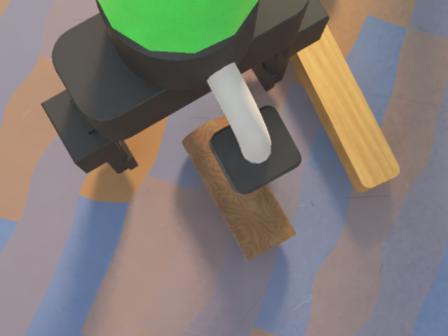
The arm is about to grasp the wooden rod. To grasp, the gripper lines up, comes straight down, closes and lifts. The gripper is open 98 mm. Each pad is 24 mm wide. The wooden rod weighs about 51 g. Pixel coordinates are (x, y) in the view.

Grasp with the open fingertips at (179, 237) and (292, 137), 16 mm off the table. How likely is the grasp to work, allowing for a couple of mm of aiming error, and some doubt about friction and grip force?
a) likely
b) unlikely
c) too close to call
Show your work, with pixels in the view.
Way in: clear.
The fingers overlap it by 19 mm from their tips.
Width at the pads: 41 mm
Once gripped, the pads press on it head-on.
Weight: about 51 g
Center of mass: (238, 188), 2 mm horizontally from the middle of where it's gripped
The pads can hold that.
Answer: a
